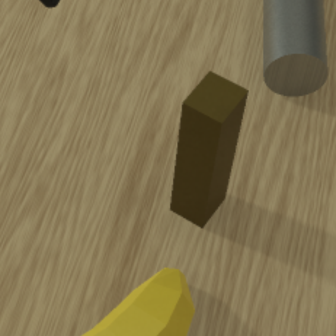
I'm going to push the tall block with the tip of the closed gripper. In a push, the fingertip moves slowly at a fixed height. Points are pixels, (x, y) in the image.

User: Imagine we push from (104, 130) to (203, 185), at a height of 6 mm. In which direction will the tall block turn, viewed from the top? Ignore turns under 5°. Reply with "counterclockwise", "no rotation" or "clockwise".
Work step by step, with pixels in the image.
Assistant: In the image, it goes mostly right.
The center of mass is at (205, 155). Projected to the push's height, it's at (198, 197).
The push's line passes above the center of mass.
Pushing right, above the center of mass, turns it clockwise.
Answer: clockwise
